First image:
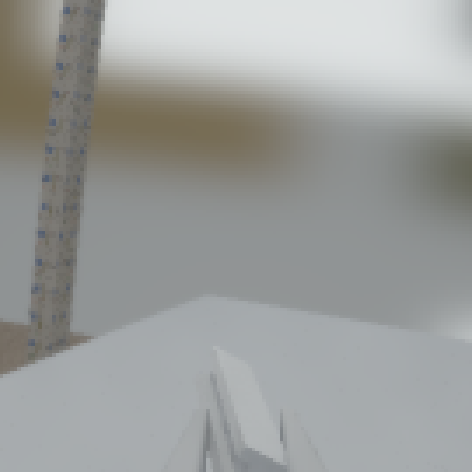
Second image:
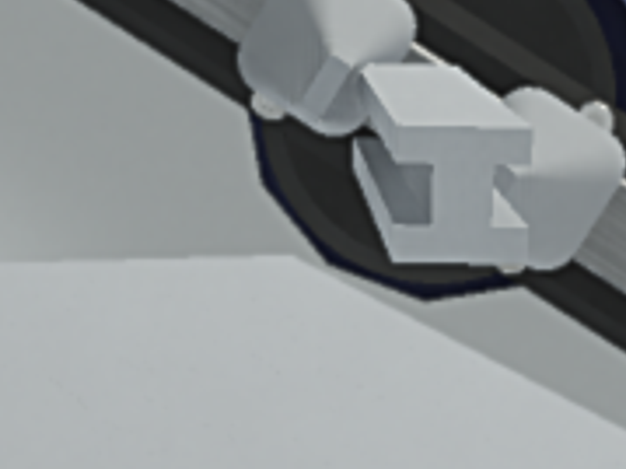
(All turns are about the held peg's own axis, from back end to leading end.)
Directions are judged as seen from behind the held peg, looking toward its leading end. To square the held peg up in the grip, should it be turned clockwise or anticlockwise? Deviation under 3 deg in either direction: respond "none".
Anticlockwise

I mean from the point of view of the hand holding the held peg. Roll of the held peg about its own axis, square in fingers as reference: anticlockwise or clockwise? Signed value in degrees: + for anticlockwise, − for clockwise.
-31

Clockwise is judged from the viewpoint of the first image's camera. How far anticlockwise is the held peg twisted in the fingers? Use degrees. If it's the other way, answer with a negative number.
-31

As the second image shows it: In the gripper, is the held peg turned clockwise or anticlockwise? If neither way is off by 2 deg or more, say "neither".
Anticlockwise
